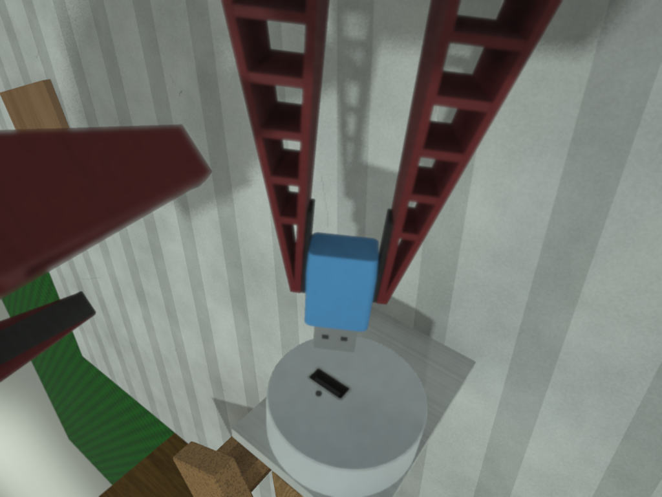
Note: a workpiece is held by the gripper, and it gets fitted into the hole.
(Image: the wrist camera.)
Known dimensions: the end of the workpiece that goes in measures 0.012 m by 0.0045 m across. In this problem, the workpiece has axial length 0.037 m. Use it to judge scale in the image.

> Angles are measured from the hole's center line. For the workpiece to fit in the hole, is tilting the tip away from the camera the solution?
No
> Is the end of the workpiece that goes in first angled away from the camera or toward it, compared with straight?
away
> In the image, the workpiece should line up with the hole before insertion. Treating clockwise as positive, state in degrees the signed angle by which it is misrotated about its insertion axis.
-32°
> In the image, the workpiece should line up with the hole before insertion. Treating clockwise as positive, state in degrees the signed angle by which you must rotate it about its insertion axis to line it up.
+32°
